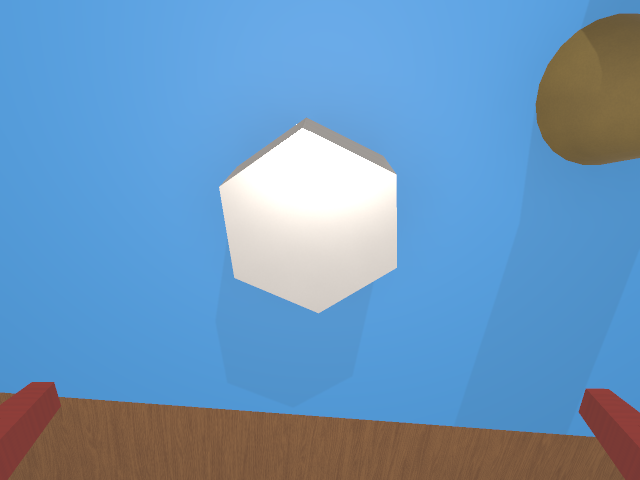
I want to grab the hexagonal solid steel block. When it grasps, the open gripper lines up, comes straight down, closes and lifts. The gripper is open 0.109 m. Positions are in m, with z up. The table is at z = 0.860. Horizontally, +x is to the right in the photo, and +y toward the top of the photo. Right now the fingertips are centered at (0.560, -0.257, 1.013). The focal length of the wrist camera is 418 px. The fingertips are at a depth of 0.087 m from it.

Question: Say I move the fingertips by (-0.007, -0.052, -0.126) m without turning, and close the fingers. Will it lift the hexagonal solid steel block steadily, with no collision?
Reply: No.

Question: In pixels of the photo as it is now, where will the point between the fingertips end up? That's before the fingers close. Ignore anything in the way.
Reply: (308, 302)

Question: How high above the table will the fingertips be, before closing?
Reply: 0.026 m

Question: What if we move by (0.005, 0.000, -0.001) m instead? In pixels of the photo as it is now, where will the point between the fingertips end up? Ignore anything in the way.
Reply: (344, 393)
